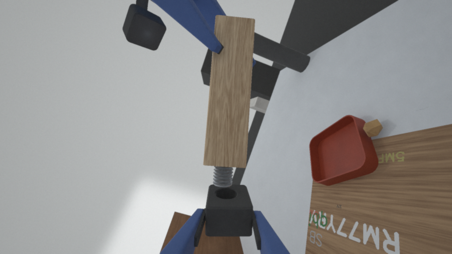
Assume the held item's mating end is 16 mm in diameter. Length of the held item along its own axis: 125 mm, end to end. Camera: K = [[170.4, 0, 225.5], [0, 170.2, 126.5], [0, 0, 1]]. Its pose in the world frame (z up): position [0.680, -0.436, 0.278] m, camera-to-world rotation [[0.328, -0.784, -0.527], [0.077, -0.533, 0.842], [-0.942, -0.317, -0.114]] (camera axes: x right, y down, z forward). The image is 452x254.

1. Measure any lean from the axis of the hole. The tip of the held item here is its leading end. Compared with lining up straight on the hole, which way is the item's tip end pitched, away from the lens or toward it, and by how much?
Toward the lens, 5.4°
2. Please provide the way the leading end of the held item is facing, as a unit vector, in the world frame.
[-0.81, -0.53, -0.25]
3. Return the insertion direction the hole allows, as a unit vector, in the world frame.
[-0.84, -0.45, -0.30]
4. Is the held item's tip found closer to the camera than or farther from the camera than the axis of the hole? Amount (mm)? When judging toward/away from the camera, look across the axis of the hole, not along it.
farther, 1.0 mm
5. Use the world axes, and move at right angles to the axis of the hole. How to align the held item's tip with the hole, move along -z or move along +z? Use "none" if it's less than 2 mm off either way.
-z
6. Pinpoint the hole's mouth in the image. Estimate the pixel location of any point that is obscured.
(226,193)
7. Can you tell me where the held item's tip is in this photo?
(222,184)
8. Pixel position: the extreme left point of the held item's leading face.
(213,183)
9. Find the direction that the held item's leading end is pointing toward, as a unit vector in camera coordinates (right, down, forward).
[-0.07, 1.00, 0.01]
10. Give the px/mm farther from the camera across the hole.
0.6
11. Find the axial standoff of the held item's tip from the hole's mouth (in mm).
6.9 mm
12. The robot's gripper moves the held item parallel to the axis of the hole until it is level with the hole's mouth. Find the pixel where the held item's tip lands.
(222,192)
